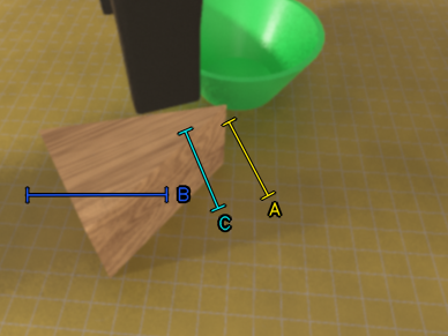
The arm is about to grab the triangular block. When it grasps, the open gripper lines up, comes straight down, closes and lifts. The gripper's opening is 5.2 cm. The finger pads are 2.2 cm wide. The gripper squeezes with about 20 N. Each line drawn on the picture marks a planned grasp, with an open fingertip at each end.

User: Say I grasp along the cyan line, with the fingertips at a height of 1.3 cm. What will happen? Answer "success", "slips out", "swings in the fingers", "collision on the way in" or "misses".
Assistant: success
